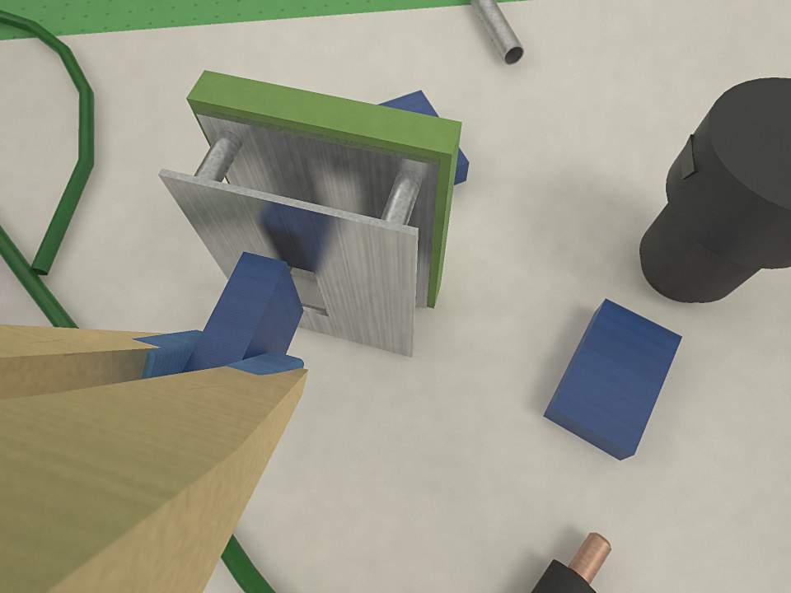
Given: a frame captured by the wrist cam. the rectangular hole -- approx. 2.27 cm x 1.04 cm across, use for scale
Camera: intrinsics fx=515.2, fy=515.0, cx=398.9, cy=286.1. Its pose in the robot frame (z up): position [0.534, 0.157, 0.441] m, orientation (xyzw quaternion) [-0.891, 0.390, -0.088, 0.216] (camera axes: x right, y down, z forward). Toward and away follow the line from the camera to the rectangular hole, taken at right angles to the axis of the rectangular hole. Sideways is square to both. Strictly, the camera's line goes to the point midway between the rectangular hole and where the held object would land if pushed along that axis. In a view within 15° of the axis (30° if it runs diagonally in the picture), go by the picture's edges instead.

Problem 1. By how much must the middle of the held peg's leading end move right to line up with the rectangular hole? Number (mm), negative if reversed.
+5.5
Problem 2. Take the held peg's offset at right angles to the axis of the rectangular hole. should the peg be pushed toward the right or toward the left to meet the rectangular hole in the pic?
toward the right
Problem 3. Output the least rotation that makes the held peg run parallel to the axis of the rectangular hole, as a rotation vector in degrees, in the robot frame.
[1, -2, -1]
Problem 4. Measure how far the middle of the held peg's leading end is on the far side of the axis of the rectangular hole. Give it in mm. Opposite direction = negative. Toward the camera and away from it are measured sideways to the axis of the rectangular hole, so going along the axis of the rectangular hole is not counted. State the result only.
-9.1
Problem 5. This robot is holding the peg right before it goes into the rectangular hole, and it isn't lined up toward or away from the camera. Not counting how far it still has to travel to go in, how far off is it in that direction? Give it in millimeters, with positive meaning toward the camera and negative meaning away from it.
+9.1 mm
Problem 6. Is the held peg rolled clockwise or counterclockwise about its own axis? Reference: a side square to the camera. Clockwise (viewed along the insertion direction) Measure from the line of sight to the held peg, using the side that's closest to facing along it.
counterclockwise
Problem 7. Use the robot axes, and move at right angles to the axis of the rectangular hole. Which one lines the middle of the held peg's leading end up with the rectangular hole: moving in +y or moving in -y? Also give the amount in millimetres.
-y, 1.7 mm
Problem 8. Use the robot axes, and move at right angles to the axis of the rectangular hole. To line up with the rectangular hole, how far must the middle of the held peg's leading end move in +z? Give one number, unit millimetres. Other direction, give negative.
-10.5
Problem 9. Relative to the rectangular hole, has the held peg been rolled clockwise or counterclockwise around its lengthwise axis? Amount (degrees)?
0°
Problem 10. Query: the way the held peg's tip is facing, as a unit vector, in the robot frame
[0.89, 0.46, -0.05]
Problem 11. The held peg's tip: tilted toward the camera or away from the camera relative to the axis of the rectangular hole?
away
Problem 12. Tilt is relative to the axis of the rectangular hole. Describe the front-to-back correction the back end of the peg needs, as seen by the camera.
Leaning away from the camera
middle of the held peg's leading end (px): [276, 283]
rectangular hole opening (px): [299, 290]
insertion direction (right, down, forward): [0.28, -0.86, 0.43]
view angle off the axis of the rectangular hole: 69°
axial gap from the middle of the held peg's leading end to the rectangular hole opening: 4.0 mm
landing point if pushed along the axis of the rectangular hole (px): [282, 267]
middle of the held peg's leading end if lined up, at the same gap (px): [293, 305]
